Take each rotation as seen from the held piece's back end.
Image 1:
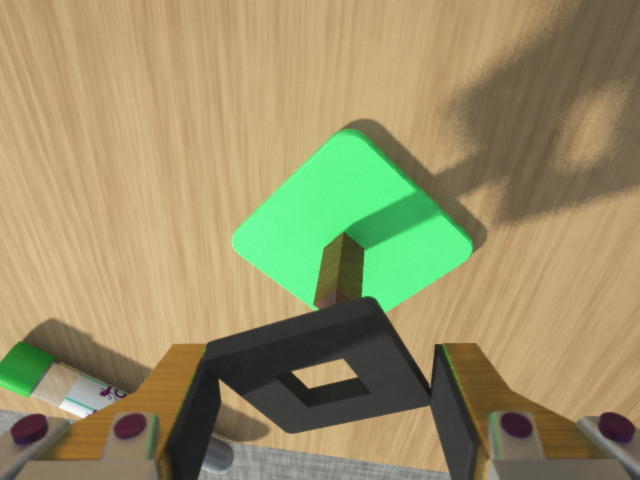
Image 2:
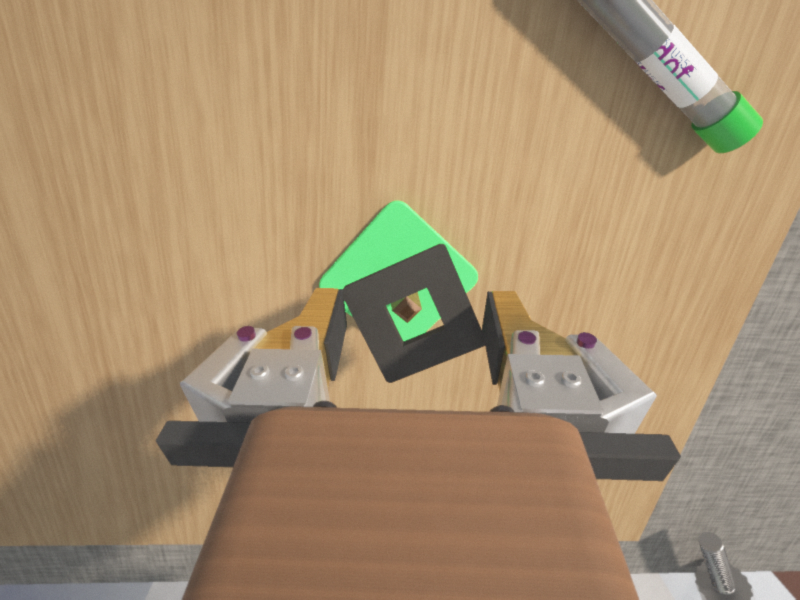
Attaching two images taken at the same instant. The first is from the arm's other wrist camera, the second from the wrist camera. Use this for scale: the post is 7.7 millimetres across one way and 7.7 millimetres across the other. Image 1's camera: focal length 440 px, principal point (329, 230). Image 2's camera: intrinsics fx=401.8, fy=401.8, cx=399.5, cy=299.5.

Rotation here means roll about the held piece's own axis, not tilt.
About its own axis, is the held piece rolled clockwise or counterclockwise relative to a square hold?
Counterclockwise
